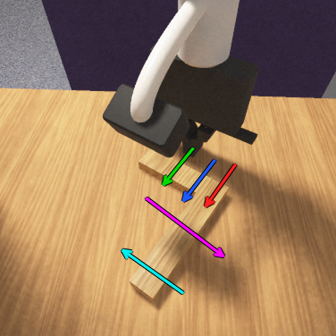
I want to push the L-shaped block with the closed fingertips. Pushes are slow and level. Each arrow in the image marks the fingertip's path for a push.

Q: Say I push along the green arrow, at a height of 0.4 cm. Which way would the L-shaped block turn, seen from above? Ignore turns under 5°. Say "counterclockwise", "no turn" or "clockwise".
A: counterclockwise
